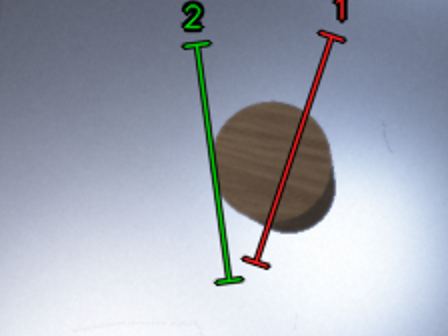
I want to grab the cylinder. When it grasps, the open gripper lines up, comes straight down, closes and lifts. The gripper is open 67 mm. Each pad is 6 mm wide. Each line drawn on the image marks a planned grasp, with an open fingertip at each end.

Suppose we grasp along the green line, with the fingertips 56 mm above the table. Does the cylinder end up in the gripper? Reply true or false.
false
